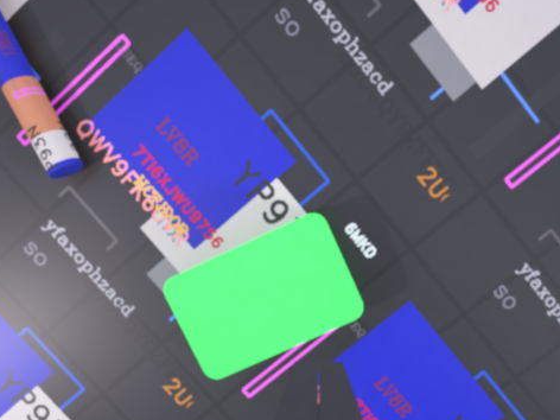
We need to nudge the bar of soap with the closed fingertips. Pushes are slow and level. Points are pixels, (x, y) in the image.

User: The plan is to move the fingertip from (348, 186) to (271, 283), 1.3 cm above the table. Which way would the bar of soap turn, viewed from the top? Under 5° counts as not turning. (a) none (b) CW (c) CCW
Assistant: a
